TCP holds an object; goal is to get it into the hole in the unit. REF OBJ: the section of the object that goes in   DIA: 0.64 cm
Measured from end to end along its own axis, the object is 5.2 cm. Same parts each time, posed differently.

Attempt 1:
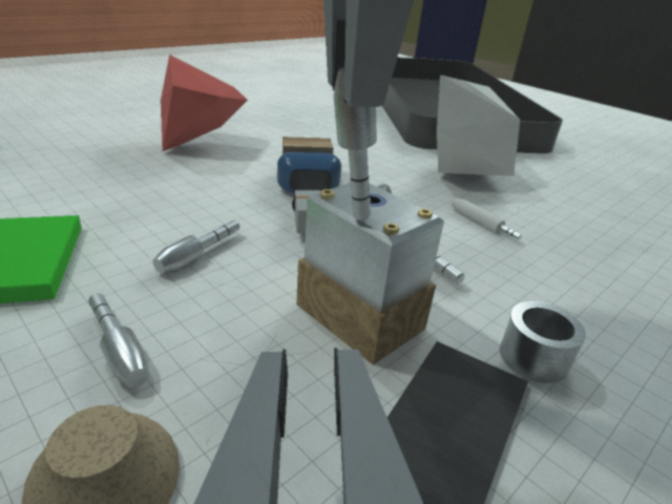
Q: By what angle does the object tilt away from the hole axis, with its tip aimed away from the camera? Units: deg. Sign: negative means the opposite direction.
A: 8
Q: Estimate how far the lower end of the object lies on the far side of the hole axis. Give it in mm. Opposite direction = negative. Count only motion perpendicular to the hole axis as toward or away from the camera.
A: -17.2
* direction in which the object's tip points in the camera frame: [0.09, 0.76, 0.64]

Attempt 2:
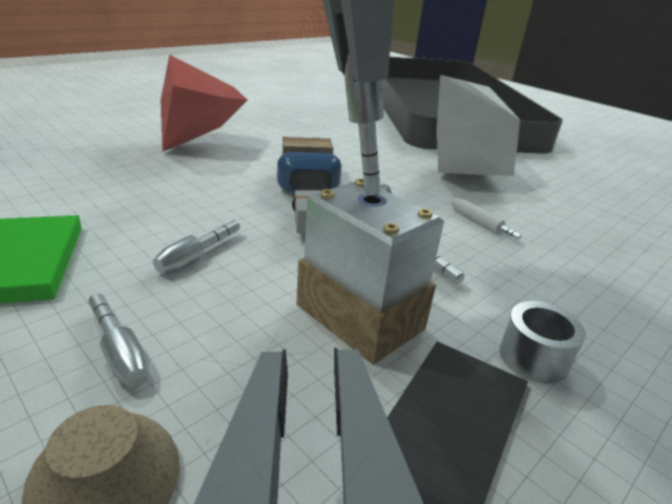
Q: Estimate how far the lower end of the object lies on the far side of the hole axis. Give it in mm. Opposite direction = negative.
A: 2.2
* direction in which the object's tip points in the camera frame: [0.12, 0.85, 0.52]

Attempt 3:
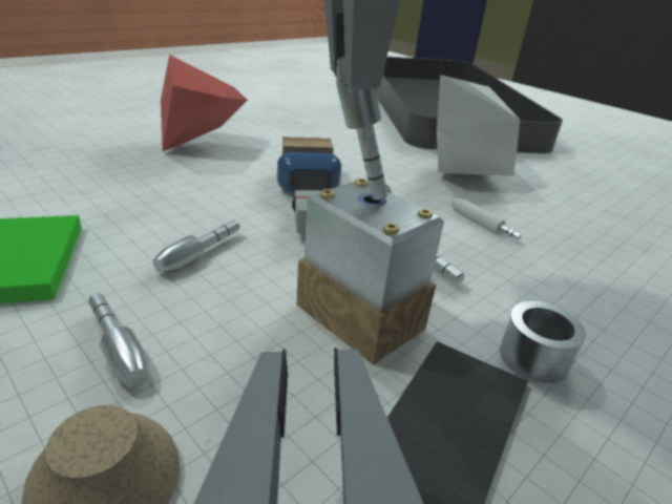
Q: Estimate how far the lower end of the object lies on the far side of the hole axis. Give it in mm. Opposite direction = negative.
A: -1.7
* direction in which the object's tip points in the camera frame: [0.25, 0.83, 0.49]

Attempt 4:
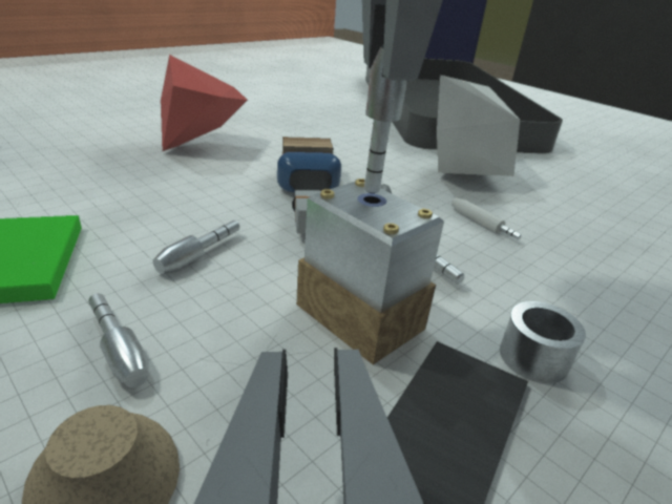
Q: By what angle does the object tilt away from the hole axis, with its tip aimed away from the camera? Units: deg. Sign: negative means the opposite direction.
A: 2
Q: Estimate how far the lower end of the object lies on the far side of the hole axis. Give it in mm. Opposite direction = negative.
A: 1.6
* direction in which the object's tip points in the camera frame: [-0.09, 0.81, 0.57]

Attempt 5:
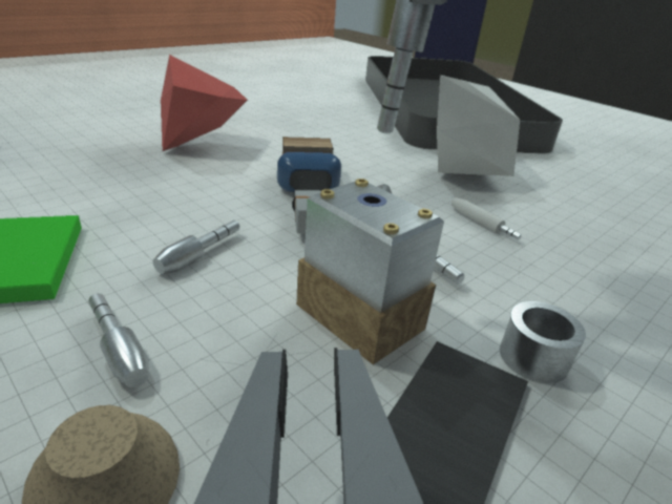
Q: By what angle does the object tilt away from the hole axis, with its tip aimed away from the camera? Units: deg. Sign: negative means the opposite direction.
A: -3
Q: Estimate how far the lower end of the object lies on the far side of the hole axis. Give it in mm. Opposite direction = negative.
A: 8.2
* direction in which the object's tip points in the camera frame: [-0.18, 0.85, 0.50]

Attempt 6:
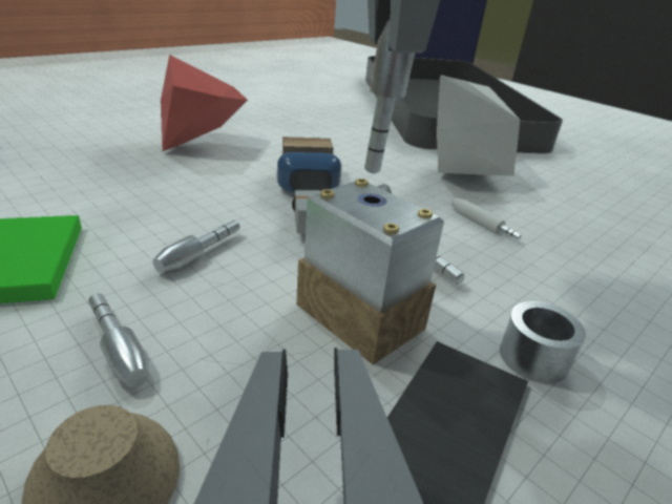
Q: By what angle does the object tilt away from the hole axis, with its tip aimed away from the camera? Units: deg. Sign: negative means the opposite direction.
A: 2
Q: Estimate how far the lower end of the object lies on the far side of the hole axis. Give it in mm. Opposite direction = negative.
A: 1.9
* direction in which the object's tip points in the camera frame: [-0.13, 0.81, 0.57]

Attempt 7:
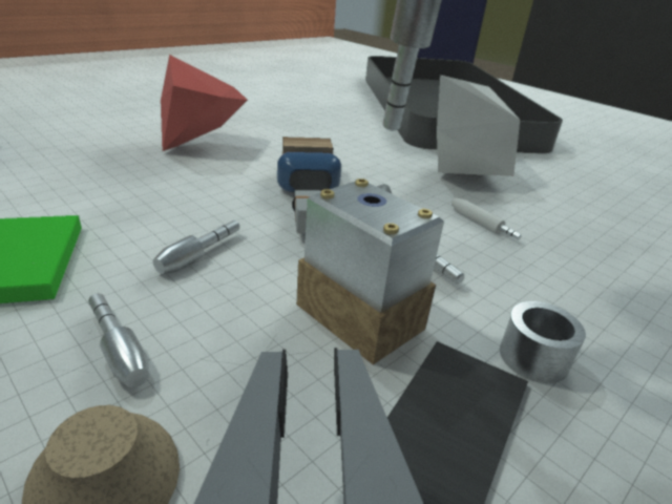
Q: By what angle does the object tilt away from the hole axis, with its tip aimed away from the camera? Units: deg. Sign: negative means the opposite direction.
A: 9
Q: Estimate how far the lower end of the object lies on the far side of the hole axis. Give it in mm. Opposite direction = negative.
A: -1.3
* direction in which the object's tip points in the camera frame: [-0.12, 0.73, 0.67]

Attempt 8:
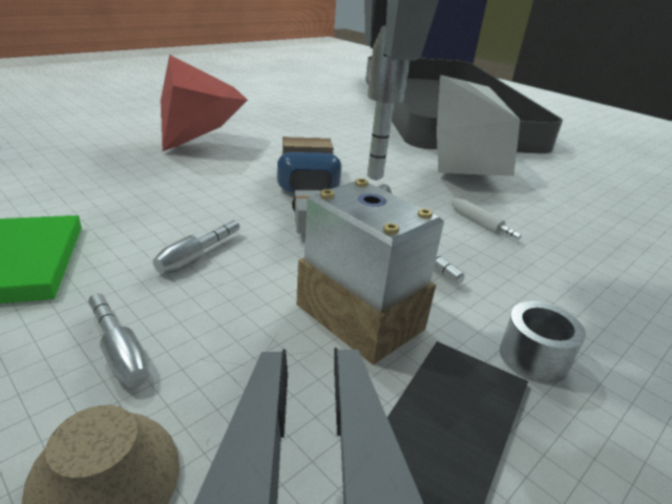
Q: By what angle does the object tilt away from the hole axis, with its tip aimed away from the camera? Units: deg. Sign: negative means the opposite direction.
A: 0
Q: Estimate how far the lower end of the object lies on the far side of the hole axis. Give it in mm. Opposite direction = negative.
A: 0.0
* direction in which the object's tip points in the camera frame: [-0.07, 0.84, 0.54]
